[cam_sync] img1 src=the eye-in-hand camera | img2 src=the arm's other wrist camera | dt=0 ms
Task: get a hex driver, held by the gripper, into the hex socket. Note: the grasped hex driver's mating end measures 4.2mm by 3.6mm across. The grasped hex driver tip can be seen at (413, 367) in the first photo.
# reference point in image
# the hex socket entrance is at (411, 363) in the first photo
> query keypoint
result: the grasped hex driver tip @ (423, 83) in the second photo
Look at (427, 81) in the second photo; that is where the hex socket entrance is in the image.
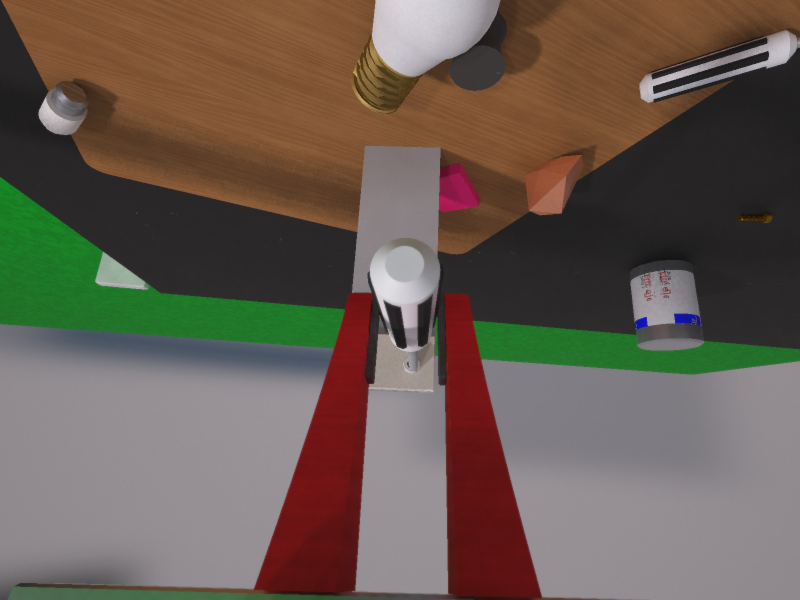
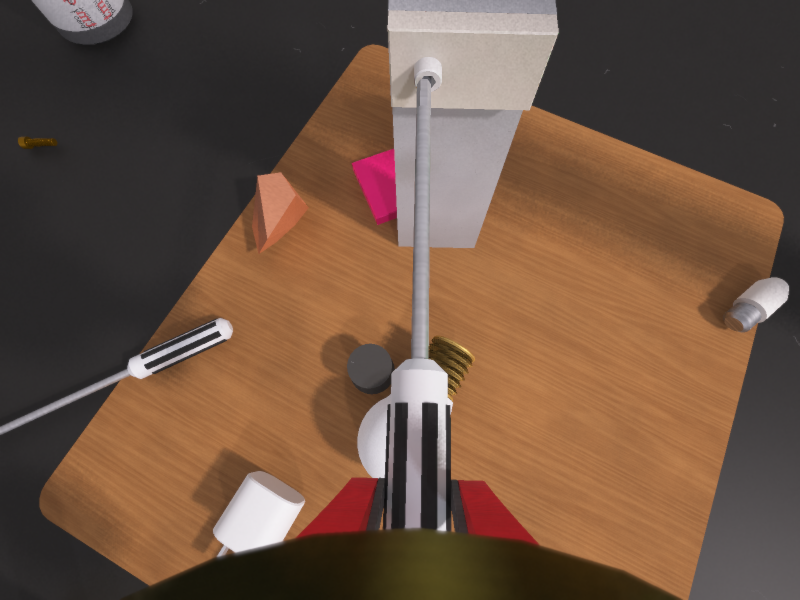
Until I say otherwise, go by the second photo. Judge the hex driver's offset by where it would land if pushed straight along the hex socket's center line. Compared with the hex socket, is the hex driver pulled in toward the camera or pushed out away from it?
Pulled in

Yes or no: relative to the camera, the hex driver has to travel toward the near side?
No
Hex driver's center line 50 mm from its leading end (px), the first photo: (412, 350)
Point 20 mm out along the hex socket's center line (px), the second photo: (427, 135)
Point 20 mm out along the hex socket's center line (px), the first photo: (410, 357)
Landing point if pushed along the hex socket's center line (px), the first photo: (413, 368)

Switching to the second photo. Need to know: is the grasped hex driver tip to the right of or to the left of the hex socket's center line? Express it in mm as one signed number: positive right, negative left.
-1.2

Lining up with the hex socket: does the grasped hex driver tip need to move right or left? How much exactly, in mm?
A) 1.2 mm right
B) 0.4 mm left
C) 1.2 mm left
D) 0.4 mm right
A
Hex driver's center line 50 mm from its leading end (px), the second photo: (421, 234)
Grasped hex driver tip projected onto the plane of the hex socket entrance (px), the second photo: (424, 75)

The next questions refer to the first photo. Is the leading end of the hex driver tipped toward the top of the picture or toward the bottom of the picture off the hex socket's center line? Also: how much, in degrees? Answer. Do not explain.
0°
